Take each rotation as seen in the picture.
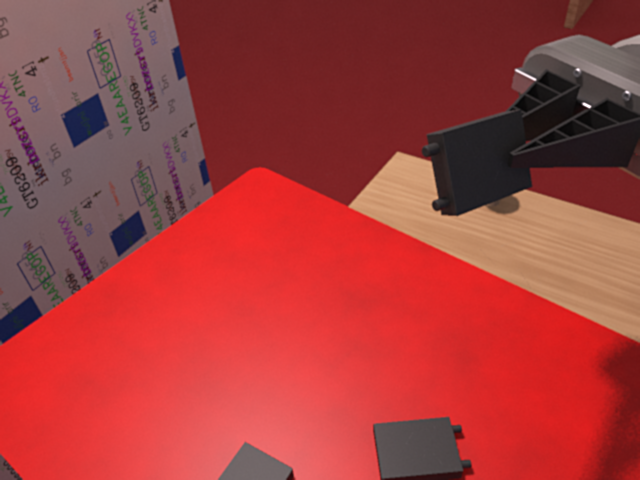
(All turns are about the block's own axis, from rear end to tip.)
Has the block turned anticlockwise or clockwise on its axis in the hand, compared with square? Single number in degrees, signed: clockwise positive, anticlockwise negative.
-30
